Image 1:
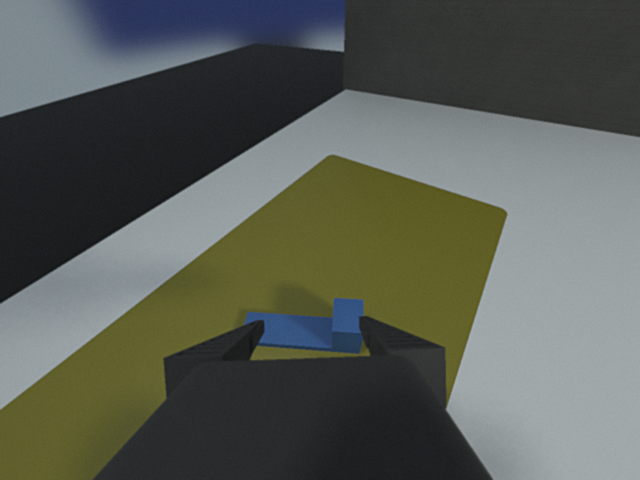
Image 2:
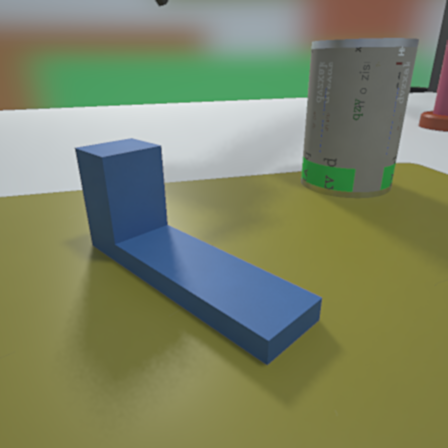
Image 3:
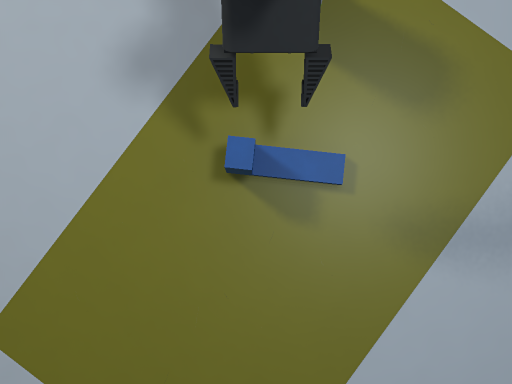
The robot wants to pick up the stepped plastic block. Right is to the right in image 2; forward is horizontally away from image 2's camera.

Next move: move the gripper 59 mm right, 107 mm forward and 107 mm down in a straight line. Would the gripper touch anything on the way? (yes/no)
yes
